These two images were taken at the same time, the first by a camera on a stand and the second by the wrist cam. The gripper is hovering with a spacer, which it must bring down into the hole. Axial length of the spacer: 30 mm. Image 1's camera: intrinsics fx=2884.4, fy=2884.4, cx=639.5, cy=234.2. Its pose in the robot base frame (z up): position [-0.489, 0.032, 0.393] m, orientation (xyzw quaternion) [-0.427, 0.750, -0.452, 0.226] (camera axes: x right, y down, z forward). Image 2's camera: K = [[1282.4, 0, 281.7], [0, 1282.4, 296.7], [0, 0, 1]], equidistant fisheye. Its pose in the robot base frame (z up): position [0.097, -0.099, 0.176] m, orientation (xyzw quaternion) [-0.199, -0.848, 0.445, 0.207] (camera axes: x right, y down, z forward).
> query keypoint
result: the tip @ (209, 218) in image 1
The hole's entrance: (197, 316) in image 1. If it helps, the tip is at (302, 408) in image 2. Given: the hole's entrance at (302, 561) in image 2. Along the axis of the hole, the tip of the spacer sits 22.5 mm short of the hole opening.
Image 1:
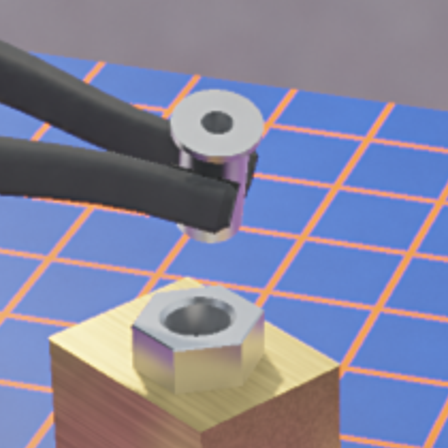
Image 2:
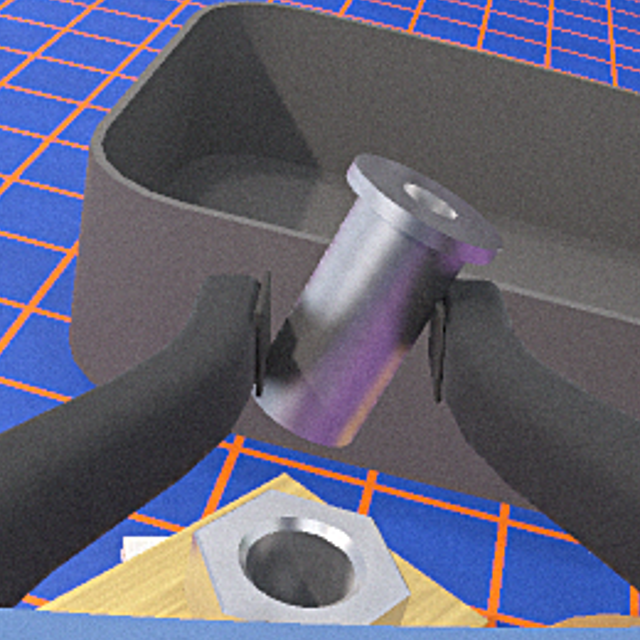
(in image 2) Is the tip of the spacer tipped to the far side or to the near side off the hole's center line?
Near side

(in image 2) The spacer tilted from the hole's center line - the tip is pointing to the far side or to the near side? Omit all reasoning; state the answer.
Near side

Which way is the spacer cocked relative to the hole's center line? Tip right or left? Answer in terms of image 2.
Left

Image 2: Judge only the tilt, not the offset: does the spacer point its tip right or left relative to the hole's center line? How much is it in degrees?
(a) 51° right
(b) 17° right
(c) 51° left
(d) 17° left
d

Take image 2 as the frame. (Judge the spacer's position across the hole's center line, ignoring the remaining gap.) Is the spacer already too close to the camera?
No
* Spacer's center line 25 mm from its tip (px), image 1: (215, 139)
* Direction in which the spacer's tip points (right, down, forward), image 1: [-0.17, 0.66, 0.73]
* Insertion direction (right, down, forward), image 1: [-0.05, 0.87, 0.49]
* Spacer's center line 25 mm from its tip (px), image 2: (407, 237)
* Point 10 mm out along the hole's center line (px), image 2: (317, 503)
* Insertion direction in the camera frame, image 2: [-0.17, 0.84, 0.52]
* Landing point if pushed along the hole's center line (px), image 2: (270, 543)
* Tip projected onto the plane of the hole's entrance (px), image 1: (211, 307)
